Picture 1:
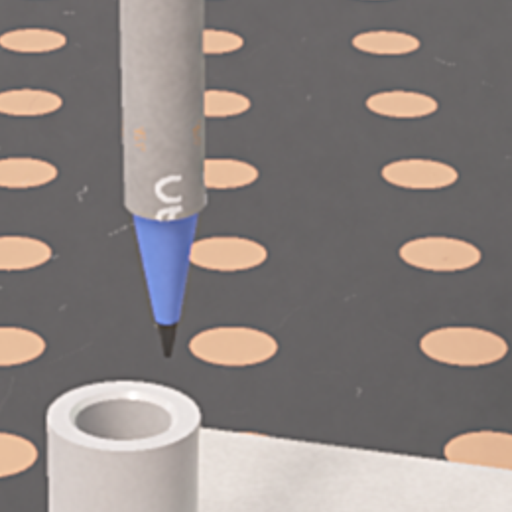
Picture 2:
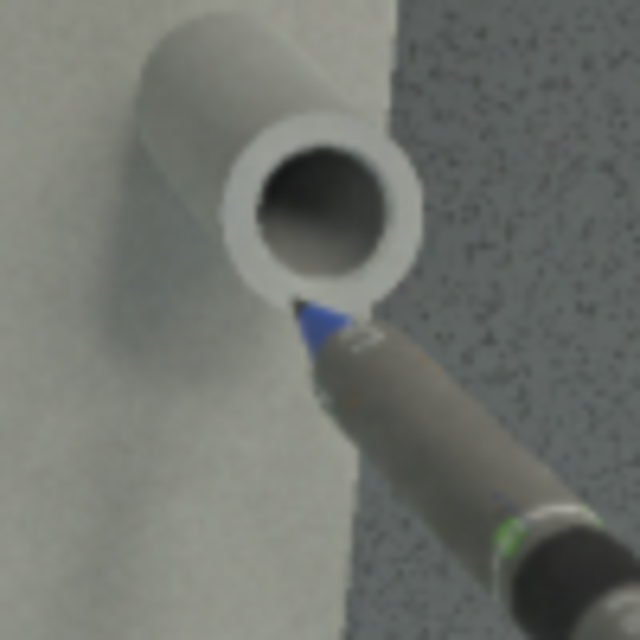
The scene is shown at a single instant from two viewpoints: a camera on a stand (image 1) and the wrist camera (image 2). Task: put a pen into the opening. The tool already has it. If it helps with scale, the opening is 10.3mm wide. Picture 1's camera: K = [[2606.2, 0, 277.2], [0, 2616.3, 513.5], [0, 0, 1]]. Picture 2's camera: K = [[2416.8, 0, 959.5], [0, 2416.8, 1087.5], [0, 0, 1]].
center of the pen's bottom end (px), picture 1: (167, 355)
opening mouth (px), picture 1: (123, 415)
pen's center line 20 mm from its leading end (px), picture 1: (164, 180)
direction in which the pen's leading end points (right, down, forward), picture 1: [-0.01, 0.85, 0.53]
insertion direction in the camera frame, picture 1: [-0.02, 0.87, 0.48]
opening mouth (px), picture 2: (324, 217)
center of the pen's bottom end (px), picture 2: (296, 302)
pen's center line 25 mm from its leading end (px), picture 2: (400, 410)
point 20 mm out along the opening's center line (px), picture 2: (405, 309)
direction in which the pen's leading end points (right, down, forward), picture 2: [-0.48, -0.53, 0.70]
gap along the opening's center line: 4.9 mm
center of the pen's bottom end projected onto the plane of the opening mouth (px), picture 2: (278, 280)
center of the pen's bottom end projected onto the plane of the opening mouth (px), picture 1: (167, 398)
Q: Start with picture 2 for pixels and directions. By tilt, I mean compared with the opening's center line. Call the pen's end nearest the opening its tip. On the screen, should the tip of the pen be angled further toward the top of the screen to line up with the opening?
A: Yes
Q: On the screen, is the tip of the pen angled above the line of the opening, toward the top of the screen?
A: No
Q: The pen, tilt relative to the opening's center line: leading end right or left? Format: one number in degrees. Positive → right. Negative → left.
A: -1
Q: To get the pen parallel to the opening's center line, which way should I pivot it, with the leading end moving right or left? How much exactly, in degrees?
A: 1 degree right
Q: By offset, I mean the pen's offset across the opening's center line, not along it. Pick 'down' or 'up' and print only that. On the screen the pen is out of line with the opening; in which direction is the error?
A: down
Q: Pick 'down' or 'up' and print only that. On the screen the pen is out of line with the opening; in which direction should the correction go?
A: up
